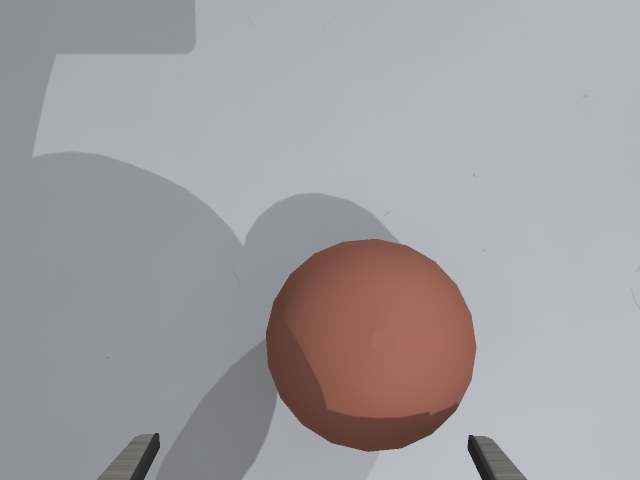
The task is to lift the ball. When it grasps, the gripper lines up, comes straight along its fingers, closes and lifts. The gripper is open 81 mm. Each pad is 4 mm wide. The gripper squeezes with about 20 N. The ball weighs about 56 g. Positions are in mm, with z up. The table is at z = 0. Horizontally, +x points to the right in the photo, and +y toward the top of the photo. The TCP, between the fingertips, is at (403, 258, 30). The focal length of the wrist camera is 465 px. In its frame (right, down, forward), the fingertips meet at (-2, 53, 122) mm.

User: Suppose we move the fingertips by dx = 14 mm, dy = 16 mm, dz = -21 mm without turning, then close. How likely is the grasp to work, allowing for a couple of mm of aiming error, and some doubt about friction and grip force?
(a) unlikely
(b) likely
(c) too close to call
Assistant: c

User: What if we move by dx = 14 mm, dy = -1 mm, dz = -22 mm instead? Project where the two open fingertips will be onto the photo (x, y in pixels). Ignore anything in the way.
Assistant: (227, 427) and (489, 428)

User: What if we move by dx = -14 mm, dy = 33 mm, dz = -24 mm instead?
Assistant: (147, 316) and (395, 318)
